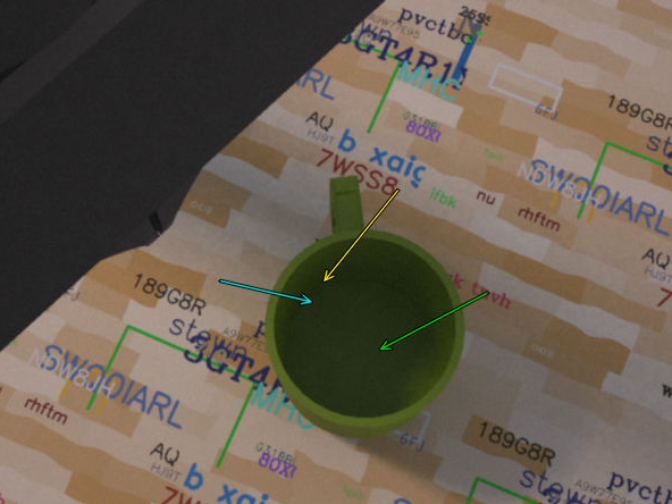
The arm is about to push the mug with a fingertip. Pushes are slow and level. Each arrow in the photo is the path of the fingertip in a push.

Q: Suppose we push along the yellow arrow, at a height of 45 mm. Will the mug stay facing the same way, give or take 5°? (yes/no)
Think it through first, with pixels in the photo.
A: The push goes from (397, 190) to (324, 280).
In the photo, it goes mostly down.
The center of mass is at (359, 331). Projected to the push's height, it's at (360, 327).
The push's line passes left of the center of mass.
Pushing down, left of the center of mass, turns it counterclockwise.
Answer: no
